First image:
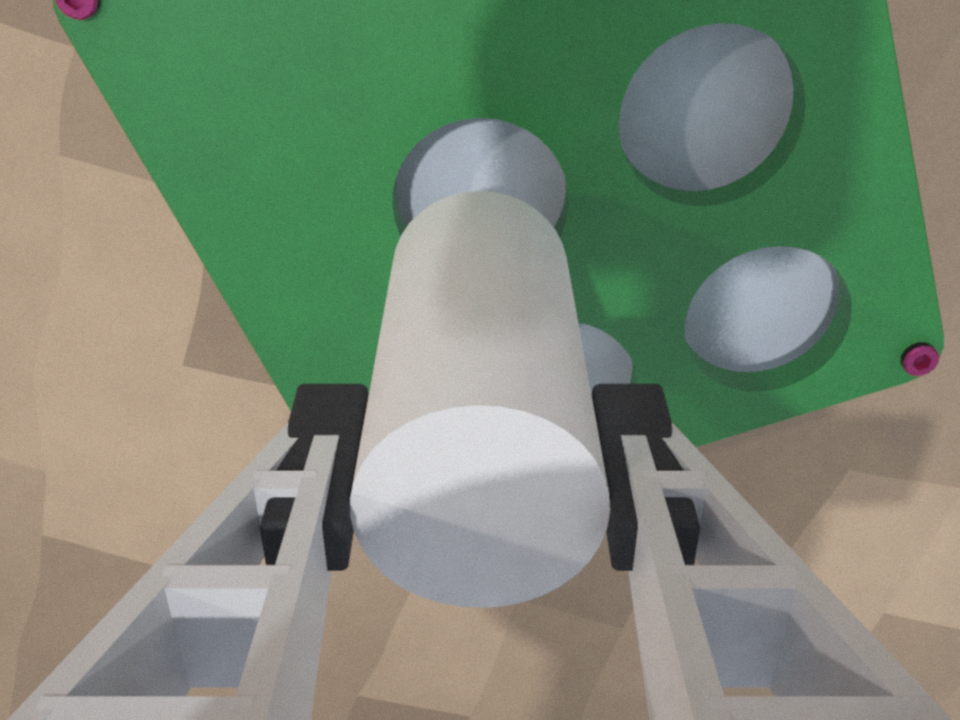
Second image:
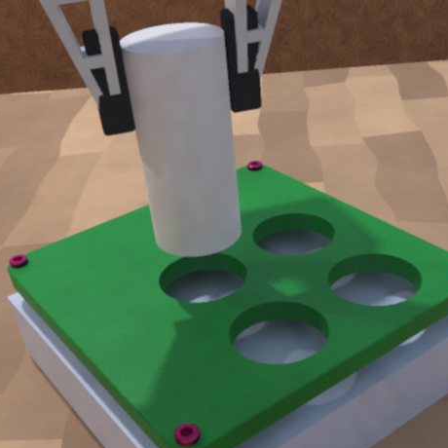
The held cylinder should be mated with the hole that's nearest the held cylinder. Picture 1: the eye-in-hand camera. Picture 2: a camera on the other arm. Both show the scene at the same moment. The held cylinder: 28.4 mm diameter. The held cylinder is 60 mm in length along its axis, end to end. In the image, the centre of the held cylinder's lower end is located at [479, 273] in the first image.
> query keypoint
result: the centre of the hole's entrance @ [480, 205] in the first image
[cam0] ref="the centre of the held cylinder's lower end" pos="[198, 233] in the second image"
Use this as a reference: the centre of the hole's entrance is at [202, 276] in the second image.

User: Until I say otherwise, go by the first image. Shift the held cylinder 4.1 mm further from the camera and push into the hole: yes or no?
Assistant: No. That move goes the wrong way. Shift the held cylinder 4.1 mm nearer to the camera. Then guide it straight in.
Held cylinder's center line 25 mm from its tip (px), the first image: [479, 351]
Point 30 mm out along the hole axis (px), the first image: [480, 279]
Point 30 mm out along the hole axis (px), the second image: [192, 198]
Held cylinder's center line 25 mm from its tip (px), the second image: [188, 161]
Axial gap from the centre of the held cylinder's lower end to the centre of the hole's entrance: 19.4 mm
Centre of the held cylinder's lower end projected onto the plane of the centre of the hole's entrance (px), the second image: [205, 282]
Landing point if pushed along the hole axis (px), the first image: [479, 226]

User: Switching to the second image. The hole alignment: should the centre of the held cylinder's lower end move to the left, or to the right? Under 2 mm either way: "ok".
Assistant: ok

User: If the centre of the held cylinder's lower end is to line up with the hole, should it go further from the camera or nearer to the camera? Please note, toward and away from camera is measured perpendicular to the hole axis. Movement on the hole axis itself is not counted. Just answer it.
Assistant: Further

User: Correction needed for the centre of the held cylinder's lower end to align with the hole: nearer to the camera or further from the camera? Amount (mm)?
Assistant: 4.1 mm further
